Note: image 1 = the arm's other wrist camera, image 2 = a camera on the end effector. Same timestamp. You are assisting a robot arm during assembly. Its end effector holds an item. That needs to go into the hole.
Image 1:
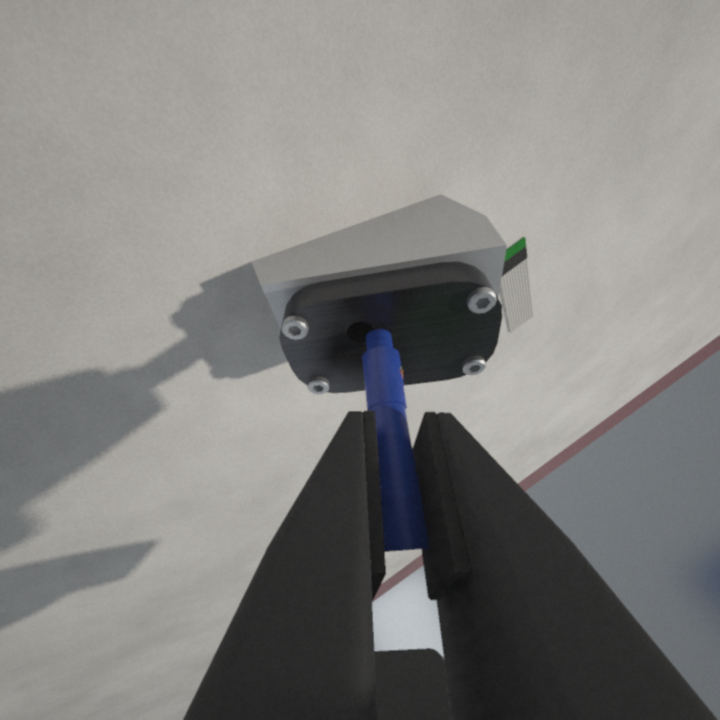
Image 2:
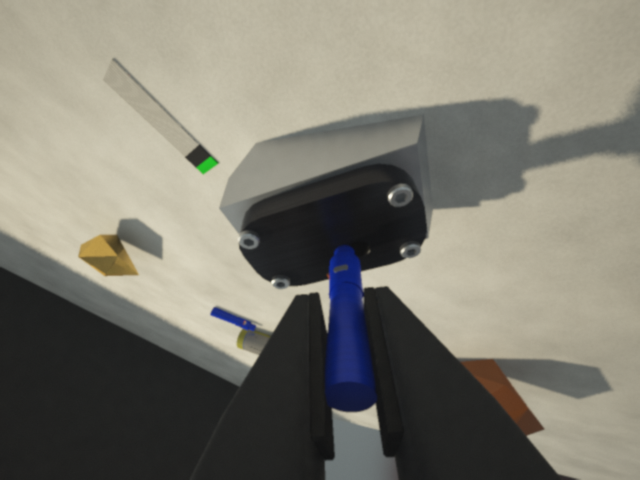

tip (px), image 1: [378, 336]
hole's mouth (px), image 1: [360, 333]
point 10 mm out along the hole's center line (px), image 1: [361, 363]
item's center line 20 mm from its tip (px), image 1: [387, 417]
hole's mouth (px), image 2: [358, 249]
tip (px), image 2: [344, 253]
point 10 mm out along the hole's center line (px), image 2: [363, 276]
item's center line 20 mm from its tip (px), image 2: [346, 300]
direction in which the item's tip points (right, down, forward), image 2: [0.07, -0.53, 0.85]
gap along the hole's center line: 0.9 mm
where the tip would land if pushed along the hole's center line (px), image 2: [344, 251]
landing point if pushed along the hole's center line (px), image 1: [378, 333]

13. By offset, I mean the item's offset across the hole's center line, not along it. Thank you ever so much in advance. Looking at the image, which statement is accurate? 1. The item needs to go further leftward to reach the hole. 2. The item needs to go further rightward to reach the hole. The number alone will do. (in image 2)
2

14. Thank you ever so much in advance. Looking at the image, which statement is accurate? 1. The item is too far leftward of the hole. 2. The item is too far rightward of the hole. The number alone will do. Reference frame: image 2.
1

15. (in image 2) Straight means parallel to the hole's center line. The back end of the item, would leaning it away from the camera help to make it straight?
Yes

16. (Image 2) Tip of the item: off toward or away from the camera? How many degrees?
Away, 15°

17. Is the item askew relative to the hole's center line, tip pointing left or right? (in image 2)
right

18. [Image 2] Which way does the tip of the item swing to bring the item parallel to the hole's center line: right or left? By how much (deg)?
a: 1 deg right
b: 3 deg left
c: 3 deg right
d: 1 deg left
b
